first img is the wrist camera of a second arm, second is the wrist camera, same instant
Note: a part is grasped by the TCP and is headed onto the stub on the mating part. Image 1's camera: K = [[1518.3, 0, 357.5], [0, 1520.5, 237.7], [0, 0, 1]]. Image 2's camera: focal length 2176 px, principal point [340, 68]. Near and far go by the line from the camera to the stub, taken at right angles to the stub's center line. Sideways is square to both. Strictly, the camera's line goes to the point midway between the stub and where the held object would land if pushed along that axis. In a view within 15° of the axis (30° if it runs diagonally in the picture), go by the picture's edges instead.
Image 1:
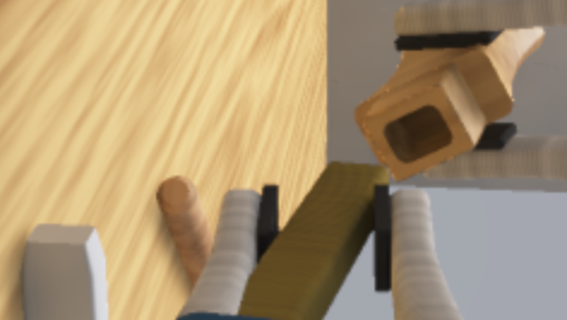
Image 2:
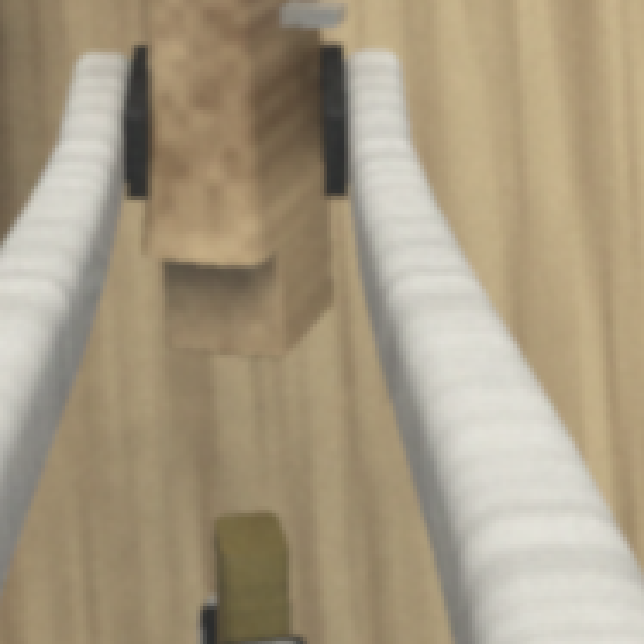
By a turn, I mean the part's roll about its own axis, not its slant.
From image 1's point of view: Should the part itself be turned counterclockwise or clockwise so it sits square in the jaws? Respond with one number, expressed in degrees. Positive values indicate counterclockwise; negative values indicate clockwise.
-21
